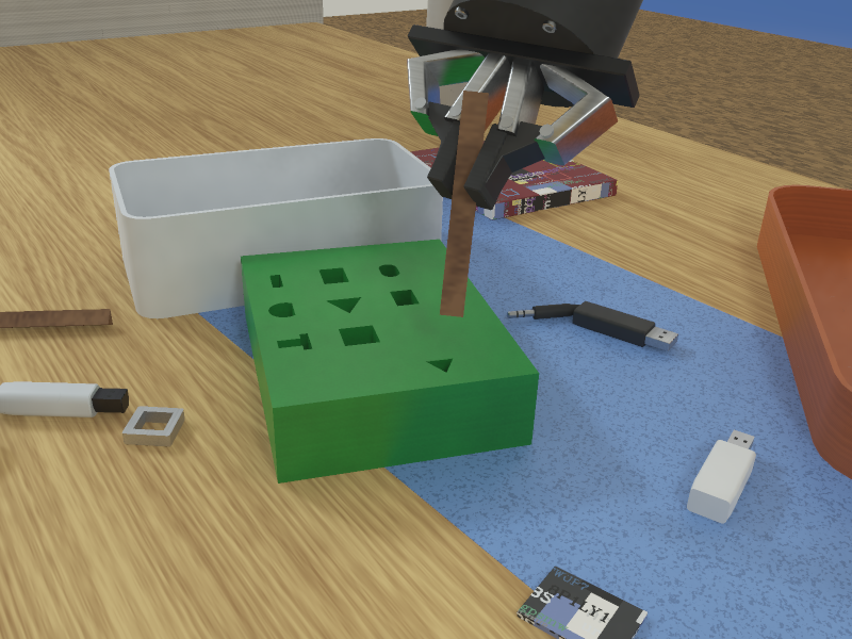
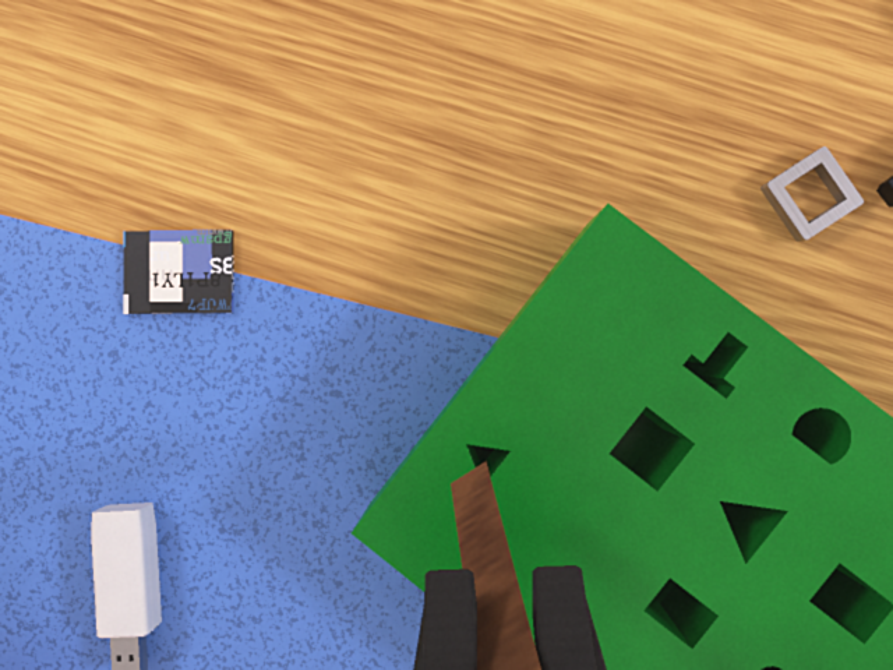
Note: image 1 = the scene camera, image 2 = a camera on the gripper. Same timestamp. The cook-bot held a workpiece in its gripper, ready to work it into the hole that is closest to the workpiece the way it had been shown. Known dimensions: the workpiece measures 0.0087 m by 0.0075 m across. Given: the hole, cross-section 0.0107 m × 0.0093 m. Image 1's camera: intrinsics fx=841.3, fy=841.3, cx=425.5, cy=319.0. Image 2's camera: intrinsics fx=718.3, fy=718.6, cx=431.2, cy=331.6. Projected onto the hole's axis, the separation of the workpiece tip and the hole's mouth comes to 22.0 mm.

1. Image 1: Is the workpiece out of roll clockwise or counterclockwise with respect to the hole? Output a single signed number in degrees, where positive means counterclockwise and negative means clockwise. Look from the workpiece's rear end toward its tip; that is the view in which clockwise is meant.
+41
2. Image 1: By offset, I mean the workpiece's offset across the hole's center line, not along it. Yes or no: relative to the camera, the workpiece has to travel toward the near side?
No
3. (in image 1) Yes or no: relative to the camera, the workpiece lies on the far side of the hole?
No
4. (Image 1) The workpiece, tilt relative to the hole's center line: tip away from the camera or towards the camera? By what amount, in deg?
15° towards
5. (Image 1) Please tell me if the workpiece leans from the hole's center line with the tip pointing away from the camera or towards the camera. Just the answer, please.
towards
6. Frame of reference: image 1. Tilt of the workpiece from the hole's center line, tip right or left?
left
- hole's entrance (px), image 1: (441, 363)
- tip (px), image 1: (451, 314)
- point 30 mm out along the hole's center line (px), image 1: (444, 293)
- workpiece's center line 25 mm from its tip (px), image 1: (458, 247)
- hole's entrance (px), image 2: (486, 460)
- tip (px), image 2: (474, 481)
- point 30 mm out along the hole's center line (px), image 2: (489, 485)
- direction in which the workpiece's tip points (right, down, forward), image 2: [-0.03, -0.23, 0.97]
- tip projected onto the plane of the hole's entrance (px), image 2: (474, 463)
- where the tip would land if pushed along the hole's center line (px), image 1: (449, 365)
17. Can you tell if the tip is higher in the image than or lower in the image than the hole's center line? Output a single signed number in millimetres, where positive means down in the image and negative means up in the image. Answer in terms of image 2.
+0.8
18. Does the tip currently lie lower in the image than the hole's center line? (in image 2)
yes
